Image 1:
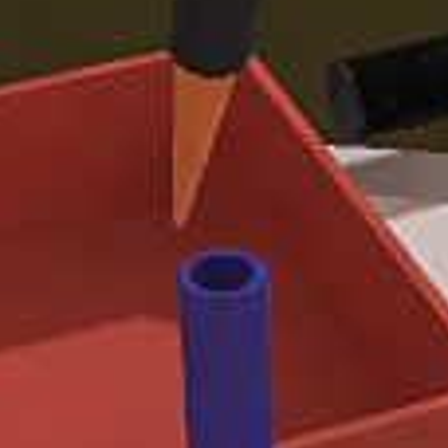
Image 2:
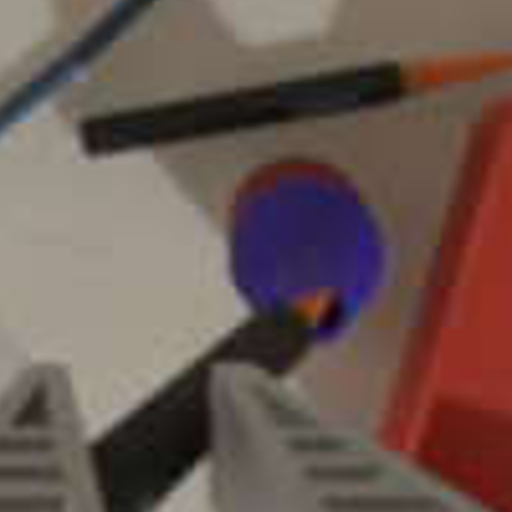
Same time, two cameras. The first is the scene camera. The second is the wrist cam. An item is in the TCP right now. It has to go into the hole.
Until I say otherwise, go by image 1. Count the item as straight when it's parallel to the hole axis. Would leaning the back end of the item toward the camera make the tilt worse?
Yes
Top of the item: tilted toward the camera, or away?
Toward
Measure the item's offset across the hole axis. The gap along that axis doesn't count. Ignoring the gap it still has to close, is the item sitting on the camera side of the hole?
Yes
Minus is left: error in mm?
-4.9 mm
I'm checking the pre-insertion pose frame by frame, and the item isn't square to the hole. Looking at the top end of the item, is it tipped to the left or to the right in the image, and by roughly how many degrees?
To the right, about 9.0°
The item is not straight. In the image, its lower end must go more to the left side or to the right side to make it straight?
right
